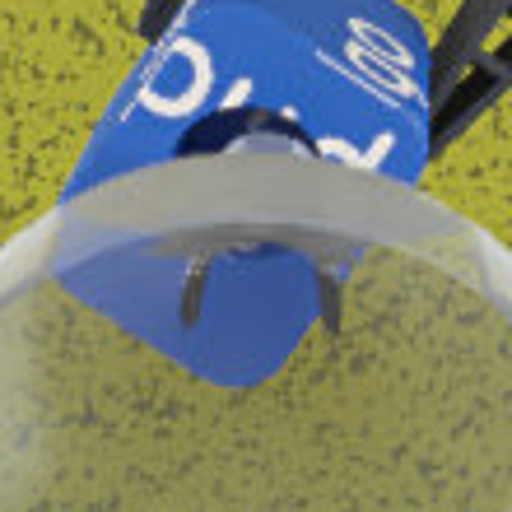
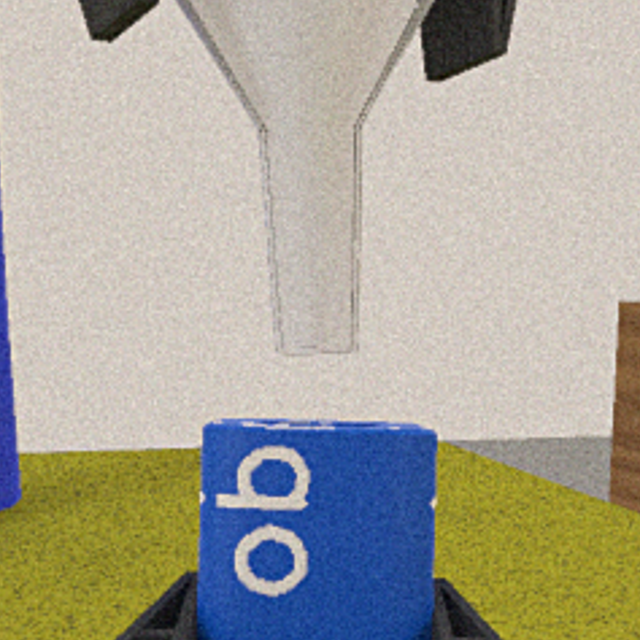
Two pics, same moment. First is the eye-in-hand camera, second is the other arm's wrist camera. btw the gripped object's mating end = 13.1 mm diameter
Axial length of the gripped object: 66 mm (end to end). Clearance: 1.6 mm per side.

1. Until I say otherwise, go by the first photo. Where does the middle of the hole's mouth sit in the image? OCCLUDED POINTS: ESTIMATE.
(247, 182)
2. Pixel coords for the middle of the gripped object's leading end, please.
(266, 185)
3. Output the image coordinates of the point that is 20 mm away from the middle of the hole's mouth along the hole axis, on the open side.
(225, 263)
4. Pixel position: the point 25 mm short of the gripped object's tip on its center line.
(261, 293)
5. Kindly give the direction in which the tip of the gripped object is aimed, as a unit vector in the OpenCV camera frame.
[-0.02, -0.21, 0.98]
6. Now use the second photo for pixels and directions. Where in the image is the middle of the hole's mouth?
(318, 423)
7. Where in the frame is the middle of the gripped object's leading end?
(317, 353)
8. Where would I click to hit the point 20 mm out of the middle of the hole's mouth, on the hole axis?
(322, 269)
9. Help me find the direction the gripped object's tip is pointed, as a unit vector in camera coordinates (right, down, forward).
[0.03, 1.00, 0.03]
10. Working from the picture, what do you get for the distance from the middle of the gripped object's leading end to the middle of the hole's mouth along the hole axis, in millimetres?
8.9
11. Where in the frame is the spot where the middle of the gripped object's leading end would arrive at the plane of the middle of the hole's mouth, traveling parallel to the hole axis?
(315, 424)
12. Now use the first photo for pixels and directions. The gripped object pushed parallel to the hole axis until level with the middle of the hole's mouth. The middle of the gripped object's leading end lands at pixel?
(273, 152)
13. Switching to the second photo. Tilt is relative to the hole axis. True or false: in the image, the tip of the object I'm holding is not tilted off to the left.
True
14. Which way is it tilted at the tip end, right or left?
right
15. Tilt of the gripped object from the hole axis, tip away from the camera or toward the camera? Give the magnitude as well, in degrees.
3° away
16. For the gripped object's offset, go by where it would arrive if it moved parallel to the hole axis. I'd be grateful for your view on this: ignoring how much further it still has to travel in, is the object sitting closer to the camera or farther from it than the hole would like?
closer
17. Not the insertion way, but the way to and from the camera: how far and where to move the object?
4.2 mm farther from the camera
